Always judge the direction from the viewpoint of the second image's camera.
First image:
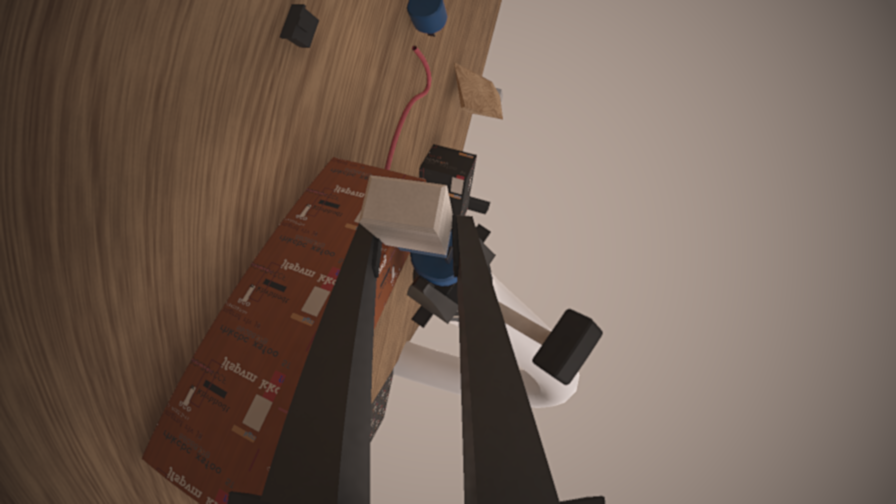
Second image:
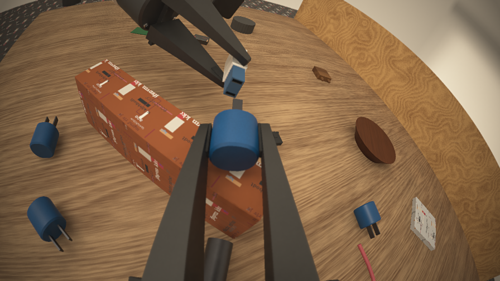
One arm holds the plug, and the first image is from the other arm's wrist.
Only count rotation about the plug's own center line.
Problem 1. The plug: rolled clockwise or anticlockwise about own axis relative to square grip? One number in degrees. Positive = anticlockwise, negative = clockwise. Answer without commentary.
-12
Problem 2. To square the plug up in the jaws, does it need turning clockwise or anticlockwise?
anticlockwise
